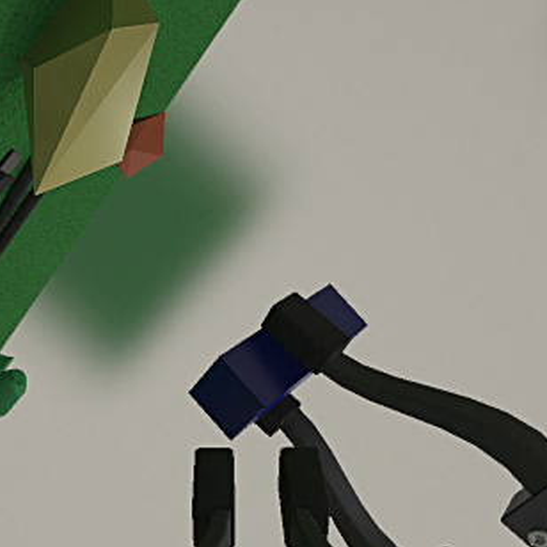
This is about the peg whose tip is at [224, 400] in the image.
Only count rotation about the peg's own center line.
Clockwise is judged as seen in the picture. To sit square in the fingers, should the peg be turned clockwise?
no
